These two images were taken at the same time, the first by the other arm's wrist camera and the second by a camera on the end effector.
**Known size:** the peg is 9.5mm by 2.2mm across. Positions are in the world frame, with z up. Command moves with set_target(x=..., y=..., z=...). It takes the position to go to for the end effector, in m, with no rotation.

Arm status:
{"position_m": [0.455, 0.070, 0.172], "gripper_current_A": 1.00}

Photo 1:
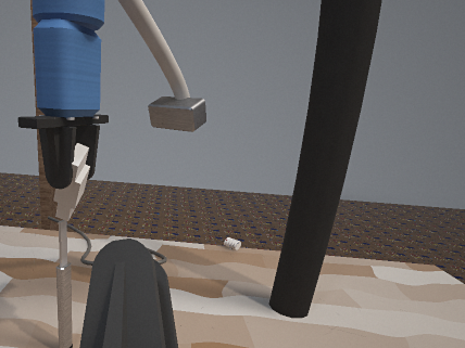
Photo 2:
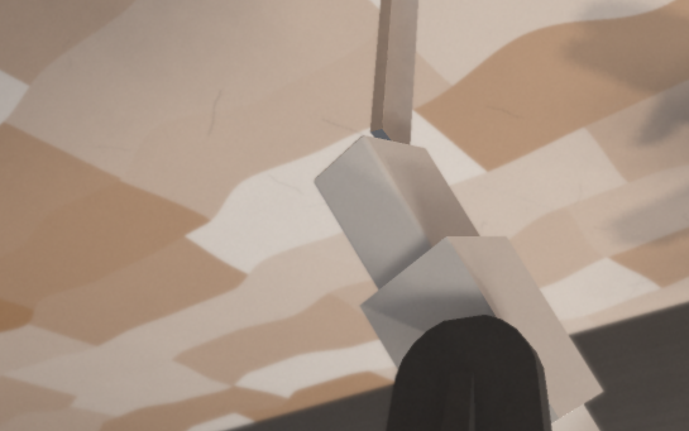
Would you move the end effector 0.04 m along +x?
set_target(x=0.495, y=0.070, z=0.172)
